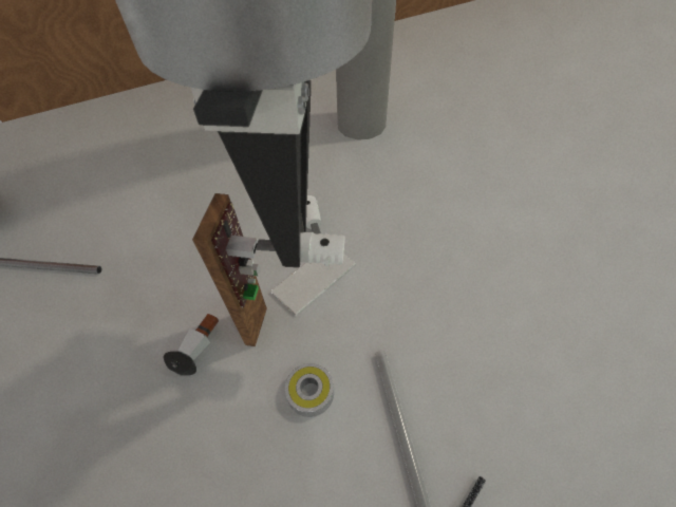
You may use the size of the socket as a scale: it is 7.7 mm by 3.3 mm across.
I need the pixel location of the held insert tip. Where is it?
(257, 244)
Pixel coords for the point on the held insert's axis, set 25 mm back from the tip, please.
(300, 247)
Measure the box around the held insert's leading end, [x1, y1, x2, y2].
[256, 239, 259, 250]
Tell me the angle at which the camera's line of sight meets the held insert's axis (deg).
74
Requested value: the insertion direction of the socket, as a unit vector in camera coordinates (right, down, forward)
[-0.99, -0.12, 0.12]
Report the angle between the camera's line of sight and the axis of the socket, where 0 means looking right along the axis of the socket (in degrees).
72
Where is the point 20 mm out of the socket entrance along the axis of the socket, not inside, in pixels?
(288, 252)
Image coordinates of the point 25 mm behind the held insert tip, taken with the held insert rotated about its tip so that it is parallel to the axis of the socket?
(299, 249)
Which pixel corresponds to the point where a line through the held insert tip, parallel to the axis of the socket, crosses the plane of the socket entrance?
(253, 244)
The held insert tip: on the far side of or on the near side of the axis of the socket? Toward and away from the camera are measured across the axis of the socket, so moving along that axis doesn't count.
near side
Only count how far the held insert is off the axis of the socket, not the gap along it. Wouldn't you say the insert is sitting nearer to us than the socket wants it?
Yes
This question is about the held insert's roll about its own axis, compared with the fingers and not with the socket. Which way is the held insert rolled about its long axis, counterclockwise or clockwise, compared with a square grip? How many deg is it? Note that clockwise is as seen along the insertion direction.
Can't tell exactly from this view: probably between 15° clockwise and 24° counterclockwise. I'd look again from closer, or from another side.
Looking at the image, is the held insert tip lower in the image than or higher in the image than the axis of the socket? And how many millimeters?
2 mm higher
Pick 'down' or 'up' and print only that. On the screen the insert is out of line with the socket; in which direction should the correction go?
down
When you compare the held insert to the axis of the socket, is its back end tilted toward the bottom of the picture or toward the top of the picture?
up
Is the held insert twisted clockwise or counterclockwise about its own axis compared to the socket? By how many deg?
Unclear from this view: probably between 16° clockwise and 23° counterclockwise. A closer look or another angle would help.
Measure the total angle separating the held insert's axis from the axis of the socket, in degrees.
4
